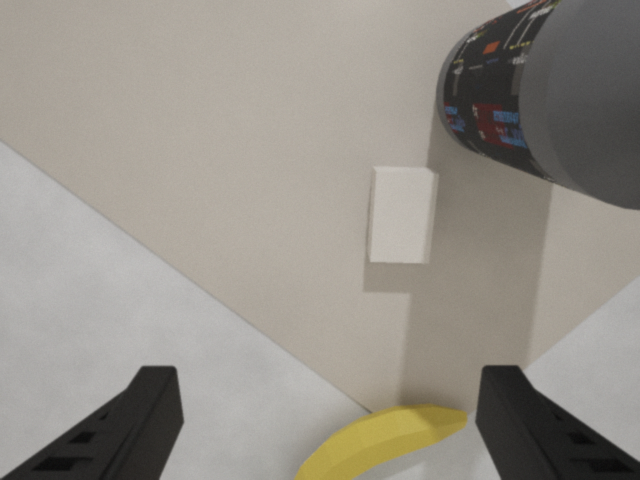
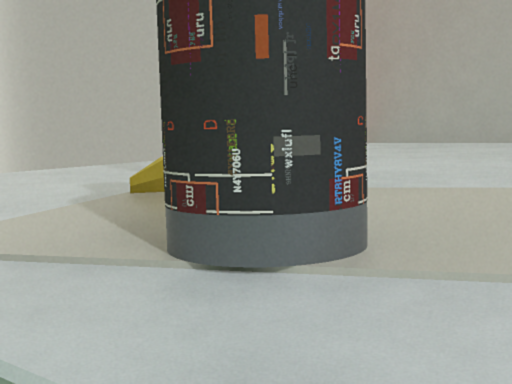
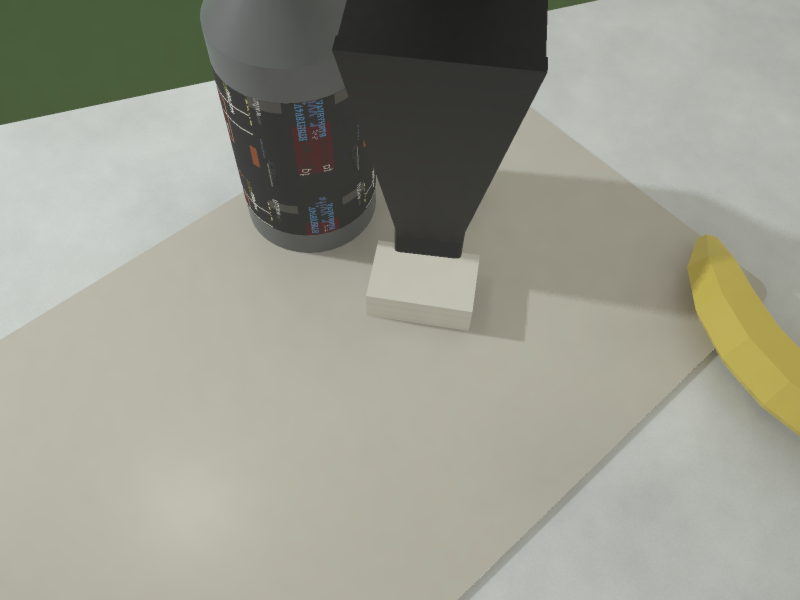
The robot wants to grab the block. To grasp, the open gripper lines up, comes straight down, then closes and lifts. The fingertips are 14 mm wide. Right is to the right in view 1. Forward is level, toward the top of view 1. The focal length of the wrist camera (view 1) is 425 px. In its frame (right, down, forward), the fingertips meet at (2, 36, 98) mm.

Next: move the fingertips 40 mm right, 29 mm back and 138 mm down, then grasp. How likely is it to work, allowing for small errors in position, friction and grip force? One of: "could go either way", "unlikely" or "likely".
could go either way

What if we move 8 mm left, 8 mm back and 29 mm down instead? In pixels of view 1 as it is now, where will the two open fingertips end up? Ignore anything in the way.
(190, 352) and (416, 352)

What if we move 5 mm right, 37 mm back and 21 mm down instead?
(233, 451) and (457, 451)

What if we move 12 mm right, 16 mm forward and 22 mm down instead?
(247, 290) and (502, 289)

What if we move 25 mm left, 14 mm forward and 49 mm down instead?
(148, 260) and (354, 259)
